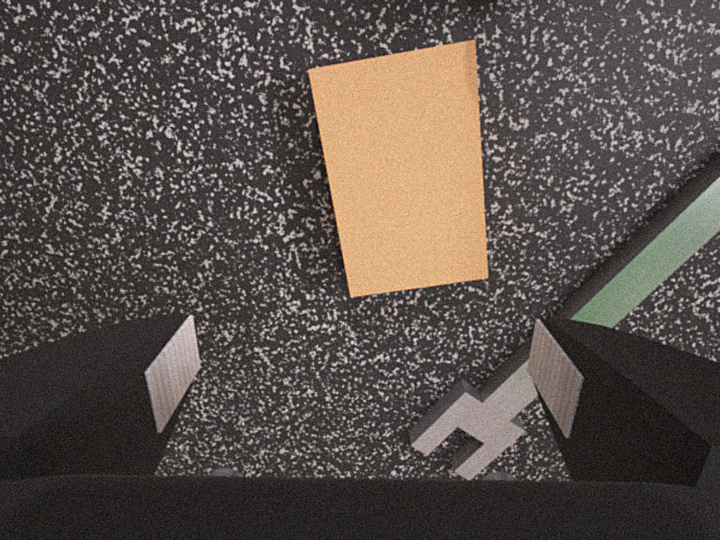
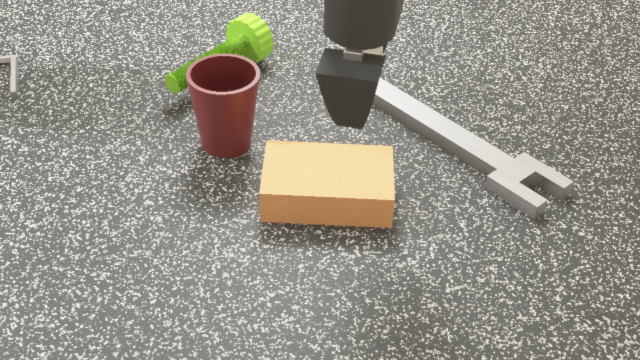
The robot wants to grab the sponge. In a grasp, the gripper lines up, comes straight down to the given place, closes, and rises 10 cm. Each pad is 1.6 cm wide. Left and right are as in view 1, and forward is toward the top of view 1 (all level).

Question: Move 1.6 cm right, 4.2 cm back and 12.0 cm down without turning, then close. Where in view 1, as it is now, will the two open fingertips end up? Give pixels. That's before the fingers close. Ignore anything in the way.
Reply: (312, 292) and (474, 294)

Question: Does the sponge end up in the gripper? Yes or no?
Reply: No

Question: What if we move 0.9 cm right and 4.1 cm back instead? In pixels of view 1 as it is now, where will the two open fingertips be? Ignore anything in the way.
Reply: (245, 456) and (540, 460)

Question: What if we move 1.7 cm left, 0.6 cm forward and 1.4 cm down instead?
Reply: (153, 299) and (459, 302)

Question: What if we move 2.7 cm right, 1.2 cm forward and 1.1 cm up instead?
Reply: (285, 323) and (667, 327)

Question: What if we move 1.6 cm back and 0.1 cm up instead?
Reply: (203, 392) and (523, 396)

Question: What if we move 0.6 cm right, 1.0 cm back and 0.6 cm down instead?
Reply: (229, 359) and (538, 362)

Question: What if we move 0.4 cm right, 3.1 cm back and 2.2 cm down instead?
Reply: (244, 384) and (507, 387)

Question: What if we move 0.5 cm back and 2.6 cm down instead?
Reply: (228, 312) and (502, 315)

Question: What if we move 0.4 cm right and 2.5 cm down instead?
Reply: (236, 299) and (516, 302)
